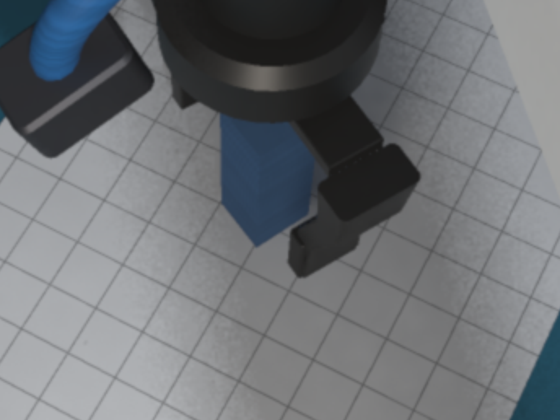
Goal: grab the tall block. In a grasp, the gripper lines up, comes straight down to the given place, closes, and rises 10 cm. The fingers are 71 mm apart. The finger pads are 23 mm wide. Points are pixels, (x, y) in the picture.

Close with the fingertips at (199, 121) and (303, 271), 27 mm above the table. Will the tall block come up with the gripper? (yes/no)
yes
